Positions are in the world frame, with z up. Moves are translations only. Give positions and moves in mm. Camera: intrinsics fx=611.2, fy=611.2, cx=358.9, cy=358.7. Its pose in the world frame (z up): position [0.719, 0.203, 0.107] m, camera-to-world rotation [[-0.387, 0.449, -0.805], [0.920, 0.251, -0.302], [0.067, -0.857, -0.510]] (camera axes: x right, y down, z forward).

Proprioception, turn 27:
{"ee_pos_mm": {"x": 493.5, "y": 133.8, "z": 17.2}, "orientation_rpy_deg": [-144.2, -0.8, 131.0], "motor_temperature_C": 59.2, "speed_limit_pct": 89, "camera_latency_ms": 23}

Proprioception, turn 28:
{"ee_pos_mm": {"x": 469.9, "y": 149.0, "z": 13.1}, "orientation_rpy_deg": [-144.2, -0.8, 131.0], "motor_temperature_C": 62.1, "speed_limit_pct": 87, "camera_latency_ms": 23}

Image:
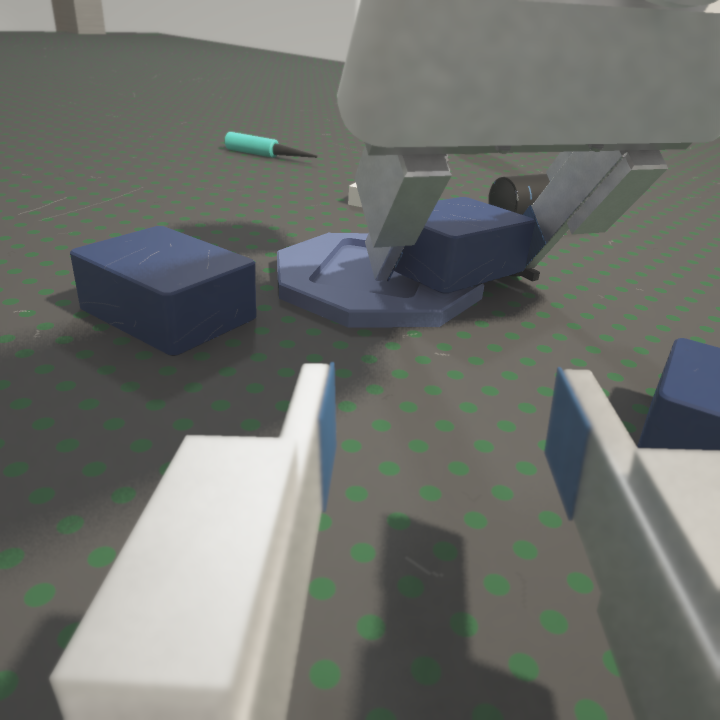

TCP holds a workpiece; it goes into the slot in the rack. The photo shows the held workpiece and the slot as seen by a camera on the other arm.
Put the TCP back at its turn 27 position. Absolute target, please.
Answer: {"x": 493.5, "y": 133.8, "z": 17.2}
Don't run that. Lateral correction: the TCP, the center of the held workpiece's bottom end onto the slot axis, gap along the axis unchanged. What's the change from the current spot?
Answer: {"x": 11.4, "y": -30.9, "z": 0.0}
